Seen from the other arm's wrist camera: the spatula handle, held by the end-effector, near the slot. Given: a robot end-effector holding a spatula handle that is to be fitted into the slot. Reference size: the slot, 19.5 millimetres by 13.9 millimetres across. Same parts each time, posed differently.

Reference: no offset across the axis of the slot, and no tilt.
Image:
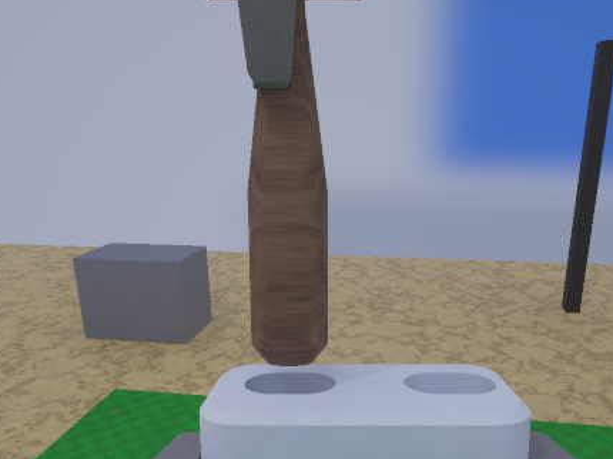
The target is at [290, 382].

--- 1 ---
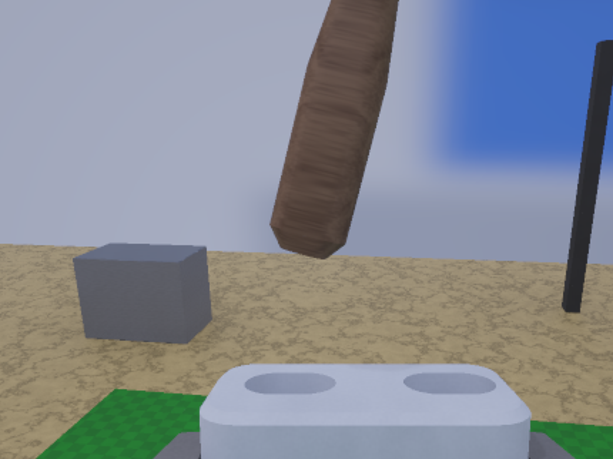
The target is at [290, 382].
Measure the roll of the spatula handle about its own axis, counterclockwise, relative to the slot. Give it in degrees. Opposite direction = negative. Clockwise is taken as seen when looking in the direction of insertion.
-9.9
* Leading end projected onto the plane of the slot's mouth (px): [304, 382]
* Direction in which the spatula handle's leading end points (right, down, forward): [-0.25, 0.96, 0.16]

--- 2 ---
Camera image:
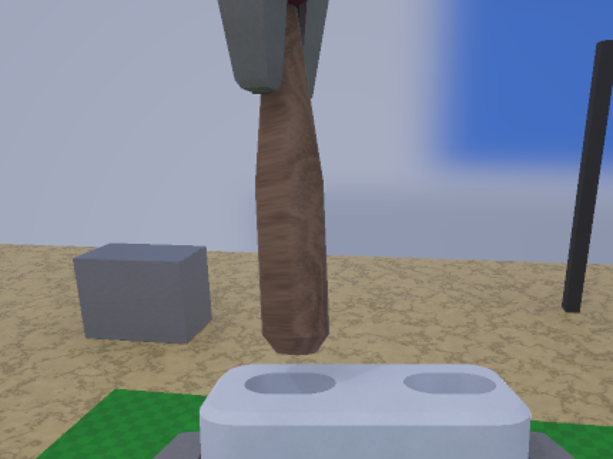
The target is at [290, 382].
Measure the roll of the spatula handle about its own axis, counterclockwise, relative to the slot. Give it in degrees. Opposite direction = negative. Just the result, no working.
-40.7
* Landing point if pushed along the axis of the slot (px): [296, 380]
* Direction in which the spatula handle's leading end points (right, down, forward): [0.04, 1.00, 0.06]

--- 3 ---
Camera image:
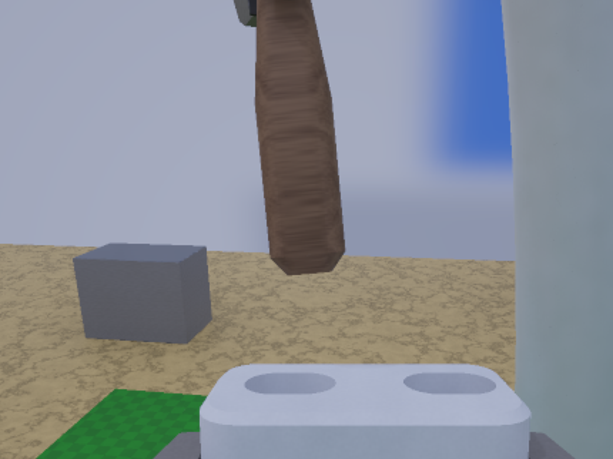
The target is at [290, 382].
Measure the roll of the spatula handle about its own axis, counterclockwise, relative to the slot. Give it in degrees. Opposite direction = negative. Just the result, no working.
-0.9
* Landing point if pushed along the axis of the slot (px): [310, 377]
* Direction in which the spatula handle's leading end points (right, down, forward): [0.09, 0.99, 0.08]

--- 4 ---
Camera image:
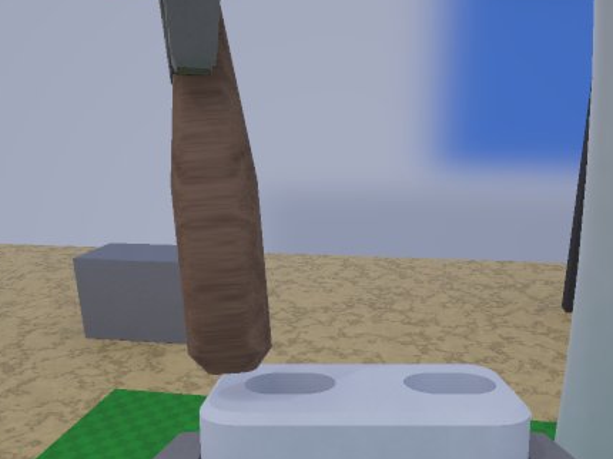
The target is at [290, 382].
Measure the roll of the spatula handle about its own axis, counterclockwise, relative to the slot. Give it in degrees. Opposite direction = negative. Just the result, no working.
-1.5
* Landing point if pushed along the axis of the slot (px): [233, 400]
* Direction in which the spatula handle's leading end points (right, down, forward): [0.08, 0.99, 0.10]

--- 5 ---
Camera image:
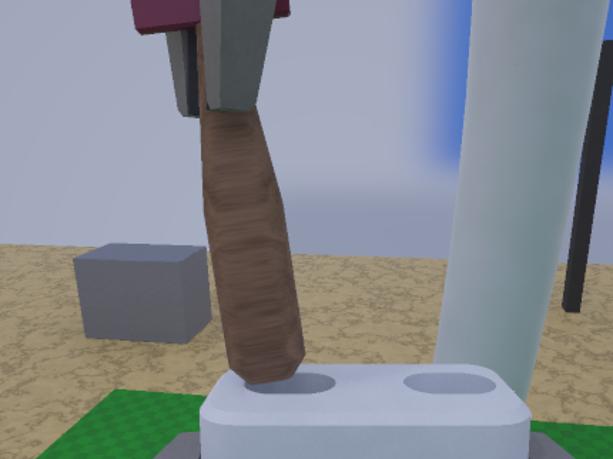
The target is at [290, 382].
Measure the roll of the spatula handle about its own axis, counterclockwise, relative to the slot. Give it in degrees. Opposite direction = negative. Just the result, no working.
3.5
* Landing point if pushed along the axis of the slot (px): [270, 386]
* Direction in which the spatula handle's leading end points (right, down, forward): [0.14, 0.98, 0.10]
